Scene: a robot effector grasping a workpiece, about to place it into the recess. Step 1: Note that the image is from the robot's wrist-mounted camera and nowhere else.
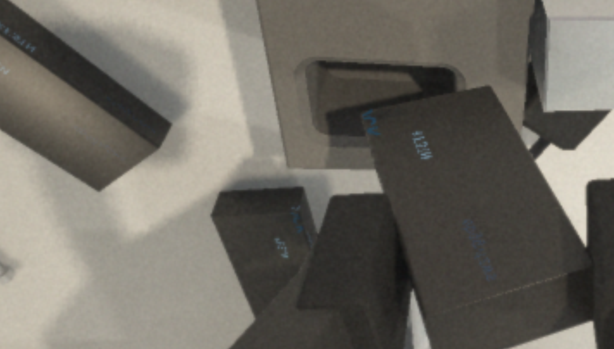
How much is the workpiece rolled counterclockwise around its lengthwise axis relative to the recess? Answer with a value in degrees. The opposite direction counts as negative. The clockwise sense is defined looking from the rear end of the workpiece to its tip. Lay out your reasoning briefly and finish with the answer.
Across its tip, its midline runs from [367, 140] to [494, 112]
Matched to the recess, that would run from [365, 131] to [494, 120]
So it's rolled about 9° counterclockwise
Answer: 9
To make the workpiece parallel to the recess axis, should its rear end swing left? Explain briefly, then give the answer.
Tip at [432, 125]
50 mm back along its center line: [502, 284]
If it were straight, that would be at [433, 293]
The difference has a component of 68.3 px right
At about 6.09 px/mm, that's 68.3 / 6.09 = 11.2 mm
Its rear end leans asin(11.2 / 50) = 13° that way, so its tip points left
Answer: Yes
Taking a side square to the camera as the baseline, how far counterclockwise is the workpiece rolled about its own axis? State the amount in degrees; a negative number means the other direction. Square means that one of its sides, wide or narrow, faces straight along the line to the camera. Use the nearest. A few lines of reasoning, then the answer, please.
Across its tip, its midline runs from [367, 140] to [494, 112]
Square to the camera, that would run from [371, 150] to [492, 102]
So it's rolled about 11° clockwise
Answer: -11
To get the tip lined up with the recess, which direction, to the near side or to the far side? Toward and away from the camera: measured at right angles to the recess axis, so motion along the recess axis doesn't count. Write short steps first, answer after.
Tip at [432, 125], recess at [384, 106]
Gap along the axis ≈ 14.9 mm
Pushed straight in, it lands at [432, 91]
Its miss has a component of 20.1 px to the near side
Scale that way ≈ 3.76 px/mm
Offset = 20.1 / 3.76 = 5.3 mm
Answer: Far side
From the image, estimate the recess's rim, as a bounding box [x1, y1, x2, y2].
[301, 63, 458, 143]
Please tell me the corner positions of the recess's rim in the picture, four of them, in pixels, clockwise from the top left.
[301, 63], [458, 72], [456, 143], [313, 139]
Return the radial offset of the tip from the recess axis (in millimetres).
11.9
